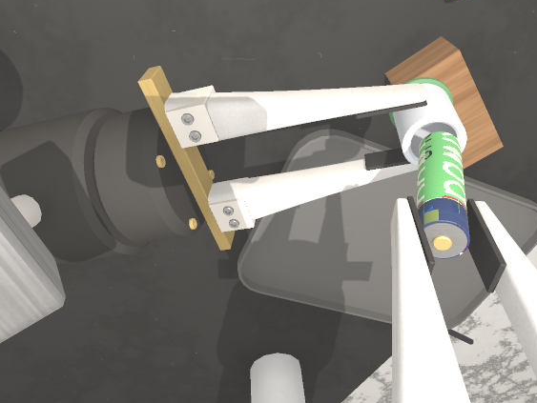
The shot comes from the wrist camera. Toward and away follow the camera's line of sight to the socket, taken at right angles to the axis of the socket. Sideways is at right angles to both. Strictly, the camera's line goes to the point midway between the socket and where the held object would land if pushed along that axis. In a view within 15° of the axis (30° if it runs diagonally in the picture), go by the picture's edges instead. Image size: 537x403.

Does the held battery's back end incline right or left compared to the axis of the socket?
left
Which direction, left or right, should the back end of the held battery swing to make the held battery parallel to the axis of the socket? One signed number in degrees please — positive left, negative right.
-9
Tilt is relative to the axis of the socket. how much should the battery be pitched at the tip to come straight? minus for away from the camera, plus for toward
+5°
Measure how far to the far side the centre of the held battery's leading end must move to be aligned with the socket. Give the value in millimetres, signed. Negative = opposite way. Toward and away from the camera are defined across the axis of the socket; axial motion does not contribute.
+2.0
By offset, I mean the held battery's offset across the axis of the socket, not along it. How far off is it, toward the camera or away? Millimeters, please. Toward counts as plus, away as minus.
+2.0 mm
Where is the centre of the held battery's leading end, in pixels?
(439, 148)
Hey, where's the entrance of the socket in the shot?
(434, 143)
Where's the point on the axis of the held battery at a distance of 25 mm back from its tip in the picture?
(440, 188)
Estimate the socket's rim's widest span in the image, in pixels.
48
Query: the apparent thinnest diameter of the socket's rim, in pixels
37
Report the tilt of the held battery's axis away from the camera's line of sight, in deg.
31
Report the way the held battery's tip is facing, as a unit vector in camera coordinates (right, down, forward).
[0.25, -0.58, 0.77]
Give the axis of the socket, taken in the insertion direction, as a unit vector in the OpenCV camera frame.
[0.07, -0.61, 0.79]
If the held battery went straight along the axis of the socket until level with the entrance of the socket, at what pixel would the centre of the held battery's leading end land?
(435, 138)
